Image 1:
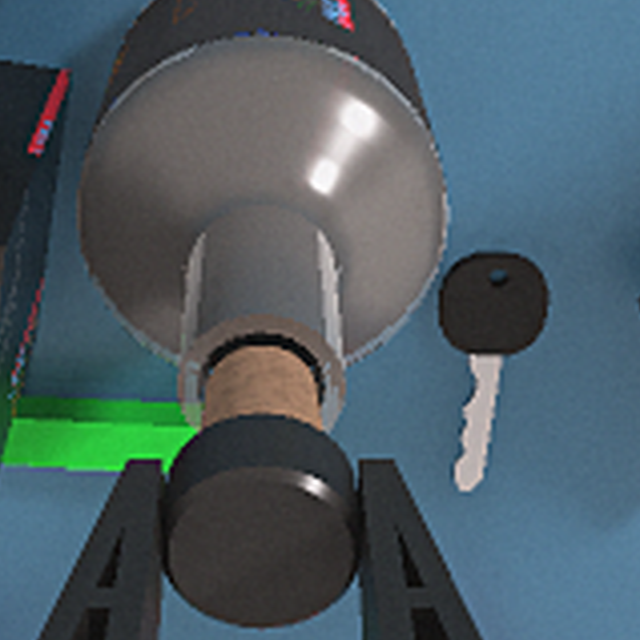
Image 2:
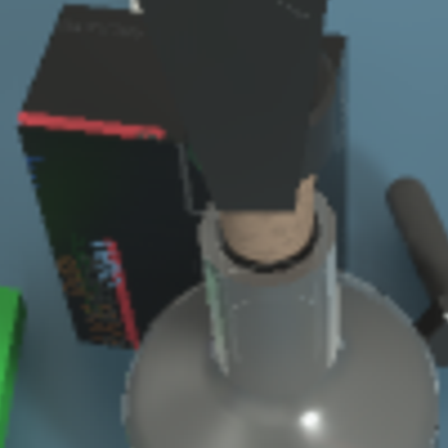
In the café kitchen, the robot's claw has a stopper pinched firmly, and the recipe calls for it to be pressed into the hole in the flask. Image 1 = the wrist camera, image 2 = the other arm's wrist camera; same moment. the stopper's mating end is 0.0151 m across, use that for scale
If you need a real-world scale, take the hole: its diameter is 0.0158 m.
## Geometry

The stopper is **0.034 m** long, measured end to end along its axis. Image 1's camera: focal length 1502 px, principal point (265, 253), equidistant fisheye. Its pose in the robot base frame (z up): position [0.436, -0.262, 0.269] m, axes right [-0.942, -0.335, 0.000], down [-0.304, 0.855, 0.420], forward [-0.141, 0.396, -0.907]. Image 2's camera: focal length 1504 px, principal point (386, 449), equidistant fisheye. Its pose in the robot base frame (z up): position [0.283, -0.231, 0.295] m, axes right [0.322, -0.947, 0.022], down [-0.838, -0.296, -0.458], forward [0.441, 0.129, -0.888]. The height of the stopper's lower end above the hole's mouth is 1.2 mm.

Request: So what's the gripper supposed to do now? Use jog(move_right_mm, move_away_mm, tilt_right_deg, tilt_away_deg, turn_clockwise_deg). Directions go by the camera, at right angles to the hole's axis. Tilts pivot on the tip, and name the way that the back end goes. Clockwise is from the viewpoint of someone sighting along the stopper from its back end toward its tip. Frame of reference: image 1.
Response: jog(0.0, 0.0, 0, 0, 0)
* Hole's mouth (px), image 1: (261, 389)
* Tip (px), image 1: (261, 394)
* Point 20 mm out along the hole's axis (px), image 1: (260, 478)
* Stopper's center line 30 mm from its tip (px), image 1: (260, 536)
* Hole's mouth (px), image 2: (267, 229)
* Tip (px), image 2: (267, 225)
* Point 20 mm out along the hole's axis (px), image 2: (261, 147)
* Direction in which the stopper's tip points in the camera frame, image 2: [-0.02, 0.46, 0.89]
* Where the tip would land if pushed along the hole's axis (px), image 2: (268, 229)
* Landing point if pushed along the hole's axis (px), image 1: (261, 388)
